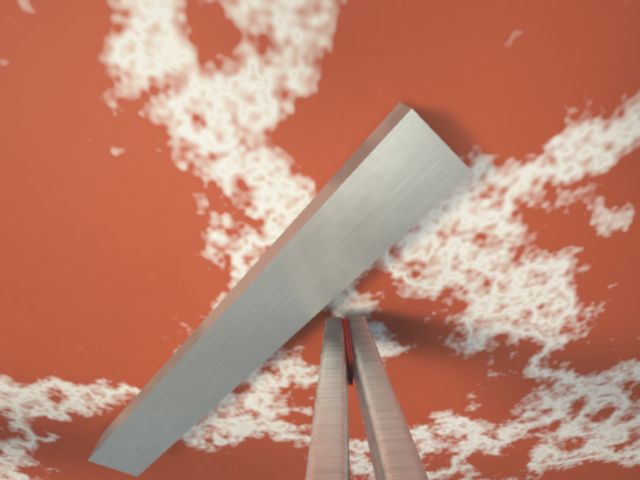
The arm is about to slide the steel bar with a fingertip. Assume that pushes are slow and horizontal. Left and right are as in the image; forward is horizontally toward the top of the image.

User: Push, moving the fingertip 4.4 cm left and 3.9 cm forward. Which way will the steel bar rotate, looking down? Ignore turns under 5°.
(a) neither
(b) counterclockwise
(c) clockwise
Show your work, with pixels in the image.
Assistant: The push goes from [345, 329] to [241, 261].
In the image, it goes mostly left.
The center of mass is at [231, 342].
The push's line passes above the center of mass.
Pushing left, above the center of mass, turns it counterclockwise.
Answer: b
